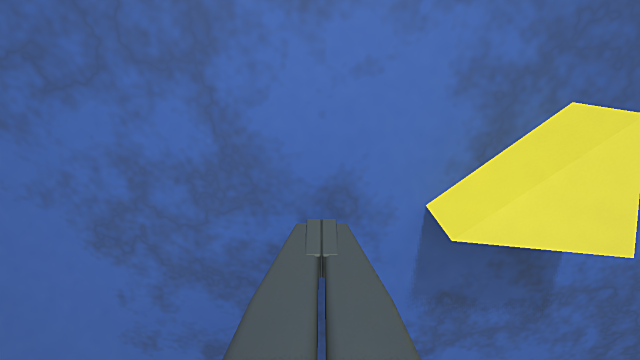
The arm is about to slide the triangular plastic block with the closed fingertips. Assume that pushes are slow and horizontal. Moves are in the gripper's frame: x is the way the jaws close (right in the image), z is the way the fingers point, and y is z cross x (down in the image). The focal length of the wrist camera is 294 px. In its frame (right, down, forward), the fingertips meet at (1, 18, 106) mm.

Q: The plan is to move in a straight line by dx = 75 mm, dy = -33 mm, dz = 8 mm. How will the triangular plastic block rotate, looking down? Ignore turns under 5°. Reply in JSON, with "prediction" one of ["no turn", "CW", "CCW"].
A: {"prediction": "CW"}

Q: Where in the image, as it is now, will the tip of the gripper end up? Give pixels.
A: (558, 137)

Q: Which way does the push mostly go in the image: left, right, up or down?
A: right

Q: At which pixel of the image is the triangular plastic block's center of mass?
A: (545, 192)
